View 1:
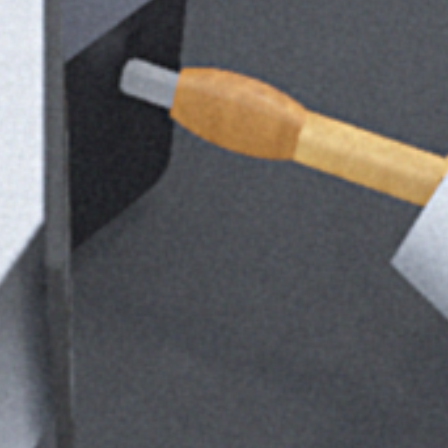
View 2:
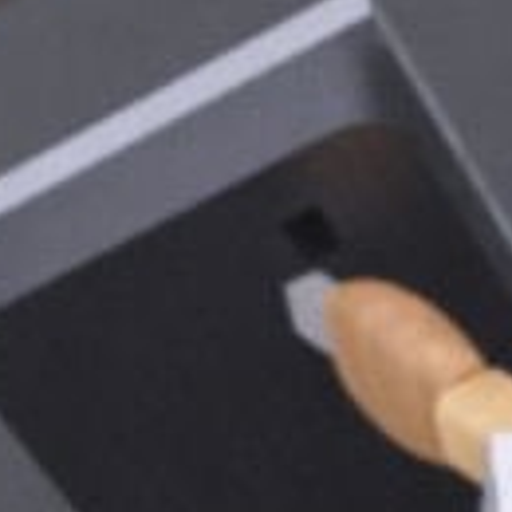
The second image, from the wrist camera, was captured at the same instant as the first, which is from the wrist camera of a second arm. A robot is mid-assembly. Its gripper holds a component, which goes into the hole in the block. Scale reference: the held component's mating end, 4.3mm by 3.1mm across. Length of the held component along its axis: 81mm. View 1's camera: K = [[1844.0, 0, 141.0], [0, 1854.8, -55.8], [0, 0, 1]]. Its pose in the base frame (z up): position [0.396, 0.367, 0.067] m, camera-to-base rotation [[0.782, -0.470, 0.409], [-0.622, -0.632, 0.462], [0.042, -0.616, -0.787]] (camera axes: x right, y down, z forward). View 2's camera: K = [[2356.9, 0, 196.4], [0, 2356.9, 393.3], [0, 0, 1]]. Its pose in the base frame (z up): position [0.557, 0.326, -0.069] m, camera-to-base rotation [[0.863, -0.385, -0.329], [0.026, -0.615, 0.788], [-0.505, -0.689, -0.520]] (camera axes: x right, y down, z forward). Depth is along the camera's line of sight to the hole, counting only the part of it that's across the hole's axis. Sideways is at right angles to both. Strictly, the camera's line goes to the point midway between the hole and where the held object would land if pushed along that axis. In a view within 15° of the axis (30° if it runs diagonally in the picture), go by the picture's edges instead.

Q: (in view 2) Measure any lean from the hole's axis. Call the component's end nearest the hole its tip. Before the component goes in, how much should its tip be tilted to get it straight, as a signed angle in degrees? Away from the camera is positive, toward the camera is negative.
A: -10°
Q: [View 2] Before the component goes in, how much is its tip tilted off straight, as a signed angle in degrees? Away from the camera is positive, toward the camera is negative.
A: +10°
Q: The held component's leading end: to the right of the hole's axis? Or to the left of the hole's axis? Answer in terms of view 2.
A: Left
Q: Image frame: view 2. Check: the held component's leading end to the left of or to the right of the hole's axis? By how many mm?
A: Left, 2 mm
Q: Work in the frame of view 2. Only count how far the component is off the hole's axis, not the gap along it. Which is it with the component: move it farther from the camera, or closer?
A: Move it closer to the camera, 5 mm.
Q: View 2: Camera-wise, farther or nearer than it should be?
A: Farther
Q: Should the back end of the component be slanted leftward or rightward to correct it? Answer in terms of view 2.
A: It should be slanted leftward.
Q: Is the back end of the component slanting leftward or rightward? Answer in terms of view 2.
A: It slants rightward.
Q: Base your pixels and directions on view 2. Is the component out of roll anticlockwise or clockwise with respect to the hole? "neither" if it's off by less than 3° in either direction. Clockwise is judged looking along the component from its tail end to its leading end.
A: Clockwise
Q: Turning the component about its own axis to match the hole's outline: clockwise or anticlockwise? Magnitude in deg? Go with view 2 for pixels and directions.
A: Anticlockwise, 18°
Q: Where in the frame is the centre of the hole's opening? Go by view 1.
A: (133, 40)
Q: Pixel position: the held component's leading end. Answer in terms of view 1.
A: (124, 73)
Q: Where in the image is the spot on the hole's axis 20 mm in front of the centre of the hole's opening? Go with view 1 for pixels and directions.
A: (223, 122)
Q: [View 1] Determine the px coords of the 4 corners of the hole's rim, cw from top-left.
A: (125, 37), (142, 24), (141, 43), (124, 55)
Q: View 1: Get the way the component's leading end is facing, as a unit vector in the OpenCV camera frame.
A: [-0.93, -0.31, 0.20]
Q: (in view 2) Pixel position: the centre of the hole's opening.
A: (311, 235)
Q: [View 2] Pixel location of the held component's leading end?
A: (302, 297)
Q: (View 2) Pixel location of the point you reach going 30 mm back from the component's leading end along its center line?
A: (482, 421)
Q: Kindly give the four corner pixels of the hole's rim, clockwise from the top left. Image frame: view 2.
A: (278, 224), (317, 203), (345, 246), (306, 266)
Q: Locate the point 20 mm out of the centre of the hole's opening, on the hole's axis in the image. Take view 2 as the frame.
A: (333, 371)
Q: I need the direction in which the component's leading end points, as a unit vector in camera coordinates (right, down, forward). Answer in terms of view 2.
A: [-0.41, -0.34, 0.85]
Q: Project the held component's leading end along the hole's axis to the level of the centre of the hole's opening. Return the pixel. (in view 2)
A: (300, 286)
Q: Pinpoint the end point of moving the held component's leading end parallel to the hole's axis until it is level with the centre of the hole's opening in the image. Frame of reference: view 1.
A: (117, 66)
